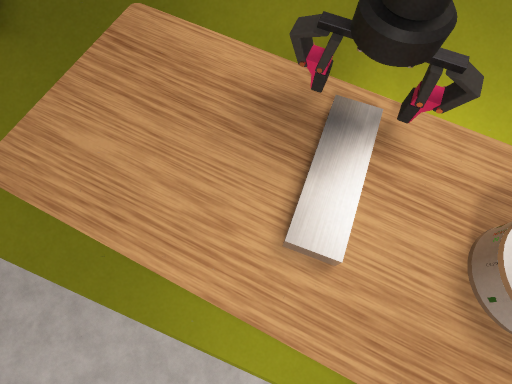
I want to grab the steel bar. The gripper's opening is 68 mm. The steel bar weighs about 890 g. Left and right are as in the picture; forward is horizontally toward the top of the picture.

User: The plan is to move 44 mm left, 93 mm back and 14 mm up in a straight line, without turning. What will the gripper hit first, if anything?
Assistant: Nothing
